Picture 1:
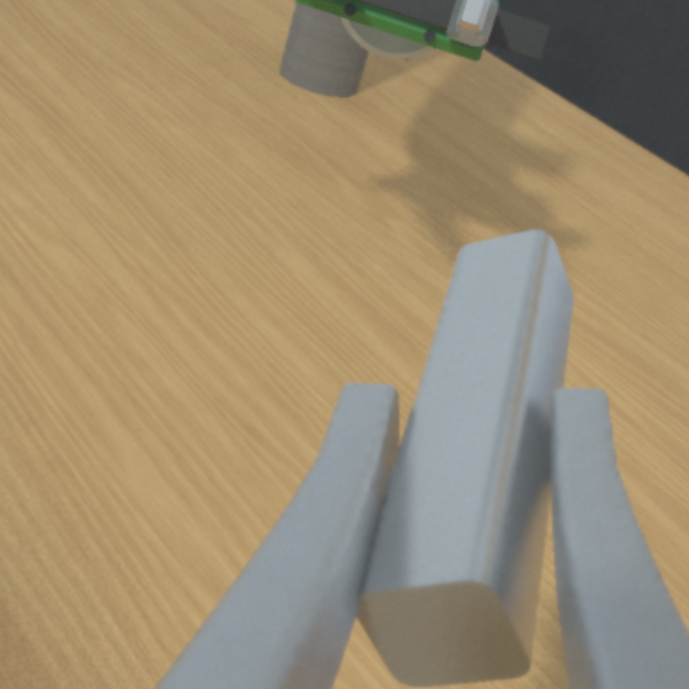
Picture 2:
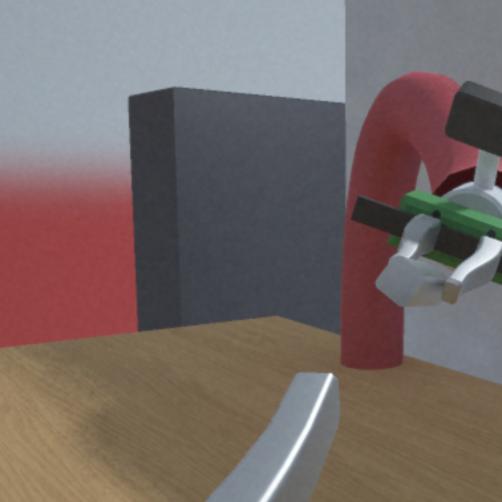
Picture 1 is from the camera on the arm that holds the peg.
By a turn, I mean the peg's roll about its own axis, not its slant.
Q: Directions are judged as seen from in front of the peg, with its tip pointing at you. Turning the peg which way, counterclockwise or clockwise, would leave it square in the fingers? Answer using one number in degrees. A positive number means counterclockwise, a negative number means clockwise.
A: 19
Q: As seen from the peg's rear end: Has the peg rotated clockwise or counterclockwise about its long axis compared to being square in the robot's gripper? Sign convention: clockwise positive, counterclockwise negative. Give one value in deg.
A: -19
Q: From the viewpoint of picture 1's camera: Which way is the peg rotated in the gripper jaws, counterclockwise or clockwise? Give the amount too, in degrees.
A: Counterclockwise, 19°
